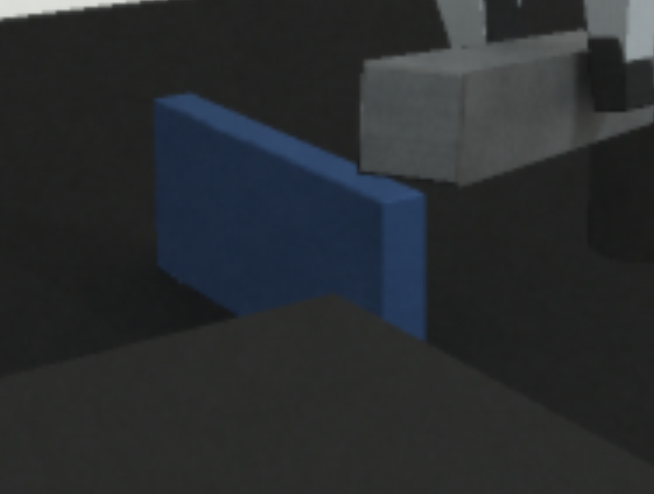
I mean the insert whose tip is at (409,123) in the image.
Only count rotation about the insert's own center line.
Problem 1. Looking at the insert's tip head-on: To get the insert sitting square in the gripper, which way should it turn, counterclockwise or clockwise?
Counterclockwise
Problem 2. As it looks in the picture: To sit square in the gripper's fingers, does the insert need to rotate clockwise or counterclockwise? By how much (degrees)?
9° counterclockwise
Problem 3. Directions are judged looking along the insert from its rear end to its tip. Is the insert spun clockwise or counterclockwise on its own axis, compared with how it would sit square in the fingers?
Counterclockwise
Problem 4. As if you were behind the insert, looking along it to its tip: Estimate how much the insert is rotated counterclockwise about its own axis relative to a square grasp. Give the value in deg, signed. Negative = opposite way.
9
